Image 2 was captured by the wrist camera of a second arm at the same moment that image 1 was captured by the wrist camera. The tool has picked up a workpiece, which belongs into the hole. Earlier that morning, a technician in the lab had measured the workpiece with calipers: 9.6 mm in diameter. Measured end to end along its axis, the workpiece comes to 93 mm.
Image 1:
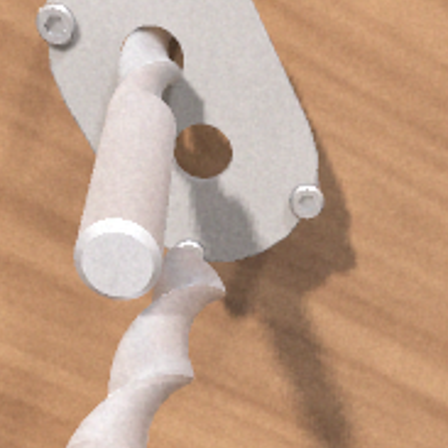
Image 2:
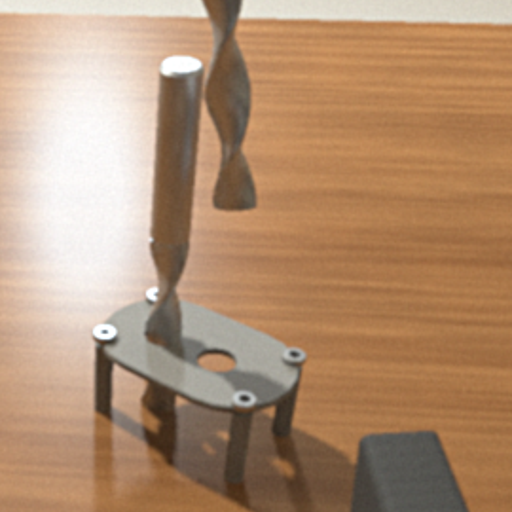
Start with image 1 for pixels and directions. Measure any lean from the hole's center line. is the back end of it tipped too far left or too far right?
left
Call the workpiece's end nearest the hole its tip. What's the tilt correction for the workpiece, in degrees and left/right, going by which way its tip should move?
9° left
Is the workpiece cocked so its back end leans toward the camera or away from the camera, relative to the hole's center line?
toward
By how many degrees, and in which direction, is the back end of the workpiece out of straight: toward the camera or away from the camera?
3°, toward the camera
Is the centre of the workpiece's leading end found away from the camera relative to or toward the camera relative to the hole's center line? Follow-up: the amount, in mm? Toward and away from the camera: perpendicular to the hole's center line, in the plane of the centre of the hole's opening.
0.0 mm
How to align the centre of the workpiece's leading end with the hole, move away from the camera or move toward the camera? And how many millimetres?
0.0 mm
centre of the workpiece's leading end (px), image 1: (196, 272)
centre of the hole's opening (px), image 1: (202, 153)
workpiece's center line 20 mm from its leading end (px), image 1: (167, 338)
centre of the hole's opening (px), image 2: (216, 359)
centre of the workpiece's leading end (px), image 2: (234, 206)
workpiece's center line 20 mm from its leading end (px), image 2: (229, 120)
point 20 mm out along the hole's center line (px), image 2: (224, 291)
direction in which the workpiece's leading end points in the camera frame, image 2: [0.17, 0.75, 0.64]
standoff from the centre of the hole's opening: 42.0 mm
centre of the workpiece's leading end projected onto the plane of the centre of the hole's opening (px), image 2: (217, 359)
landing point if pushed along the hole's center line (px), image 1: (202, 153)
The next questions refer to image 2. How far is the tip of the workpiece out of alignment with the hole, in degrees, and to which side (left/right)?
9 degrees, right
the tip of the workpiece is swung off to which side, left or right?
right
